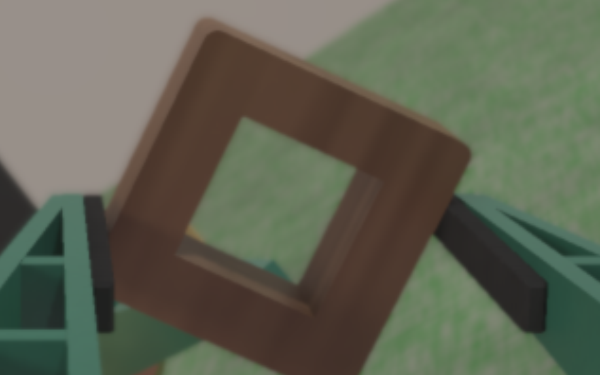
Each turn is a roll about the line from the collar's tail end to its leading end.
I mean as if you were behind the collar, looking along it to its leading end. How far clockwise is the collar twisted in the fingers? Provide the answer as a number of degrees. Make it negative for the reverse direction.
25
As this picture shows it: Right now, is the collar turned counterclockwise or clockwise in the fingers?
Clockwise
